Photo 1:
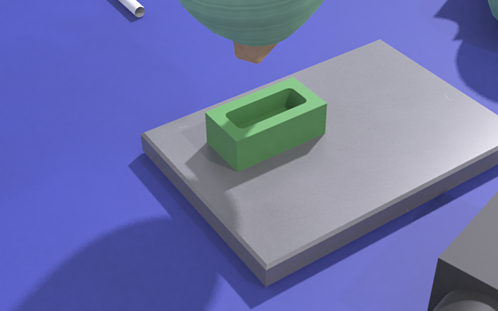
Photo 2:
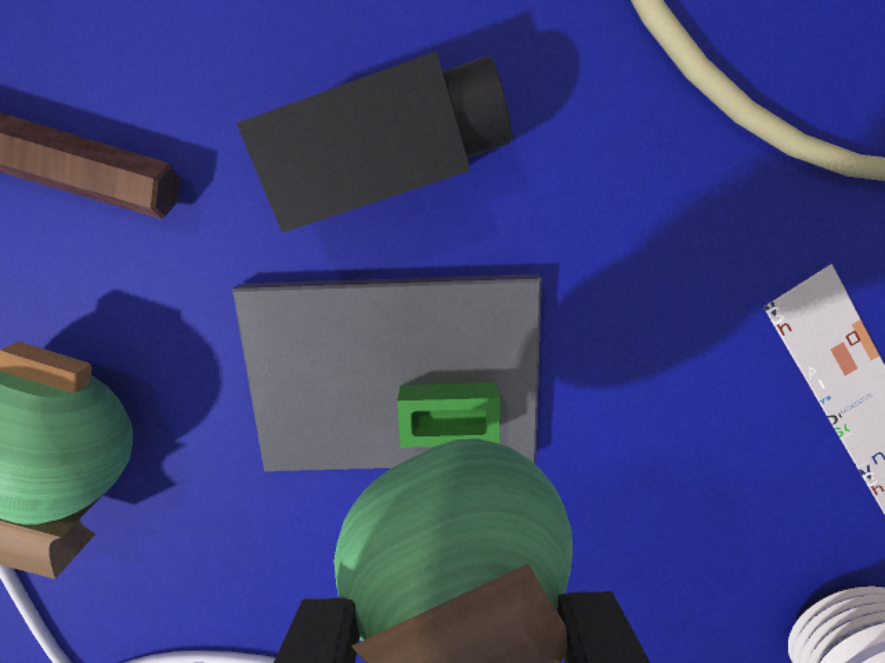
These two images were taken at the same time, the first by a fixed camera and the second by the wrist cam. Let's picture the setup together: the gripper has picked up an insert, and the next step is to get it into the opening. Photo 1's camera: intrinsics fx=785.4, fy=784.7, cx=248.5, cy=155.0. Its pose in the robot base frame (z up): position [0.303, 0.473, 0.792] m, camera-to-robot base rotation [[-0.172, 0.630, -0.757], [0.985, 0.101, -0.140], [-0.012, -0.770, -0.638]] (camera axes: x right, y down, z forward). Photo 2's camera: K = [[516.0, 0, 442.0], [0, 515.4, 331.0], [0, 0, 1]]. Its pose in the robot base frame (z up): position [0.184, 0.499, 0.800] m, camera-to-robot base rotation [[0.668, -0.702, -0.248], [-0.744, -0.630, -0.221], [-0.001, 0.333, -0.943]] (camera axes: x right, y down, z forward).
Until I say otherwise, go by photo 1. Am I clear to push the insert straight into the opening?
Not yet. Tilt the insert's tail end 3° right and 3° away from the camera, pivoting on its tip. Turn it 26° clockwise, as seen from its tail end. Shift the insert 3.8 mm towards the camera. Then slide it straight in.
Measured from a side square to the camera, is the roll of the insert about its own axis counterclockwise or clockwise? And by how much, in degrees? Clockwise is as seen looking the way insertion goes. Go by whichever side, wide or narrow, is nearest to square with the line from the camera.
Clockwise, 32°
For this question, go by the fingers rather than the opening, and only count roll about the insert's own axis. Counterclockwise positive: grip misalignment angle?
+26°
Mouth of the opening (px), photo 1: (266, 107)
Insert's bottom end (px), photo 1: (266, 40)
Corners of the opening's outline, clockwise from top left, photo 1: (223, 114), (290, 86), (309, 101), (240, 130)
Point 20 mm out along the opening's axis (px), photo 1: (266, 46)
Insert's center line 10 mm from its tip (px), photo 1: (264, 8)
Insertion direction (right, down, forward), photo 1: [0.01, 0.77, 0.64]
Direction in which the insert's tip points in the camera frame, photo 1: [0.07, 0.74, 0.67]
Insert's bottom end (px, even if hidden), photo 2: (442, 469)
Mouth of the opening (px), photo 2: (449, 423)
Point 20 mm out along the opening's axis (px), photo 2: (450, 460)
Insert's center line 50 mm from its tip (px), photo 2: (463, 631)
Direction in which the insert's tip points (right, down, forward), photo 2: [-0.08, -0.33, 0.94]
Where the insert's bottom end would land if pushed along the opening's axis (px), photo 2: (442, 432)
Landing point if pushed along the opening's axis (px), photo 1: (266, 99)
